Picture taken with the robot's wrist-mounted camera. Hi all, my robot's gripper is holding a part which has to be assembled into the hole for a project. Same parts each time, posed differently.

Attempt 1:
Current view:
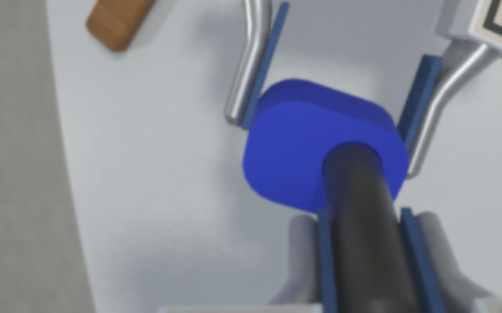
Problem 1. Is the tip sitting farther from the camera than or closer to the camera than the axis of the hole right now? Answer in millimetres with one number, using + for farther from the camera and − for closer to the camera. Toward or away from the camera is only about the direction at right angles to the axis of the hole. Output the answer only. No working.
0.0

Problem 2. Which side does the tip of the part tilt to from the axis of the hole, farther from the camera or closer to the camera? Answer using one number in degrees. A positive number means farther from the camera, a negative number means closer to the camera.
0

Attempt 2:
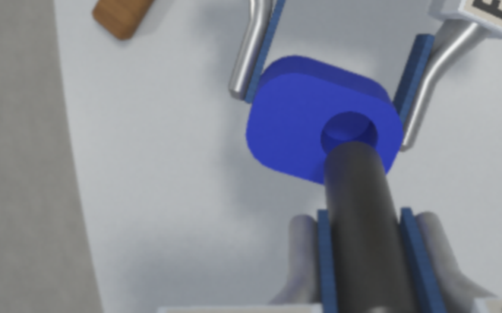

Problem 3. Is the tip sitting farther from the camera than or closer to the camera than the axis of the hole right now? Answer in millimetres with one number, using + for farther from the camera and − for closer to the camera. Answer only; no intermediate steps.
2.1

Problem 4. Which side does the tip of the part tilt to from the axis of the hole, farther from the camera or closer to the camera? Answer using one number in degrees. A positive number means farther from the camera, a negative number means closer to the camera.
-2

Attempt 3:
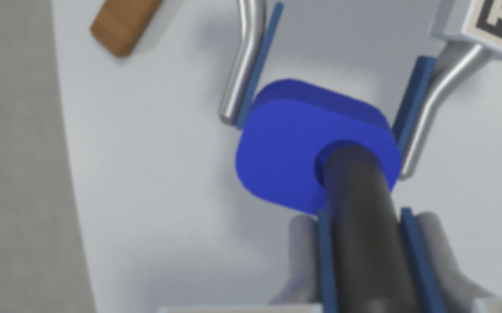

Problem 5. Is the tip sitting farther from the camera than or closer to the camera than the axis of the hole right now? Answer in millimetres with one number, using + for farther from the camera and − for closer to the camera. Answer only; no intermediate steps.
0.4

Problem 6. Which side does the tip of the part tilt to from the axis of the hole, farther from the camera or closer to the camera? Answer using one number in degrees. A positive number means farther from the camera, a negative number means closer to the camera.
-2

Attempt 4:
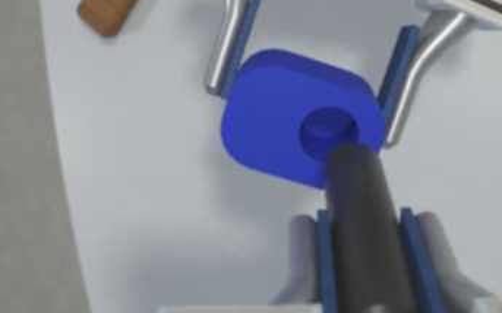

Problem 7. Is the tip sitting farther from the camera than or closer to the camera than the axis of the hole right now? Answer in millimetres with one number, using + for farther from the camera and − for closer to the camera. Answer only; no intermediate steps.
5.9

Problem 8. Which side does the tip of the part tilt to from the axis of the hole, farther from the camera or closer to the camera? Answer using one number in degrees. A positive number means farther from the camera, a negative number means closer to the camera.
-2

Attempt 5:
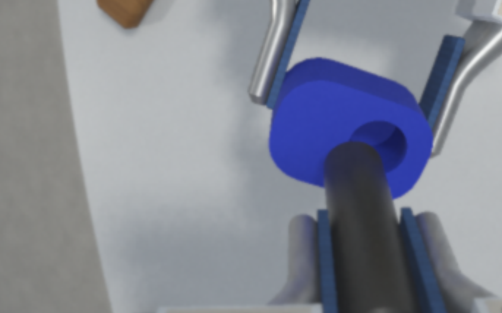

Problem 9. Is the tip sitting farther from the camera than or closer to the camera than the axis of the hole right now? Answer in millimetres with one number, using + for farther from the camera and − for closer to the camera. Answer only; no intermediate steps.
0.9

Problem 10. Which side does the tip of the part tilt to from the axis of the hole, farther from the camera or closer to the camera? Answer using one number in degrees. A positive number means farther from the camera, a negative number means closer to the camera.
0

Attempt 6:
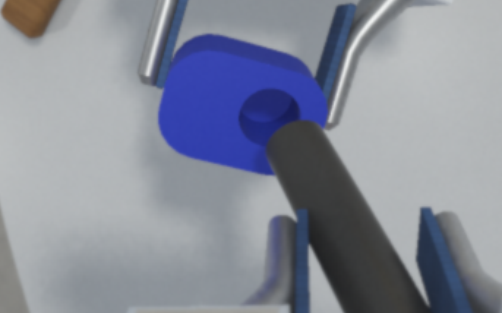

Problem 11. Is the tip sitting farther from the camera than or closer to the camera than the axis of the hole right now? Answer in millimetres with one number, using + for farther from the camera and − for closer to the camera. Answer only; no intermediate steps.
2.9

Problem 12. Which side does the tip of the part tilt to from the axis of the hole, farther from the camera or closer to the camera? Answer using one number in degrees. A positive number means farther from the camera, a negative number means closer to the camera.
-23
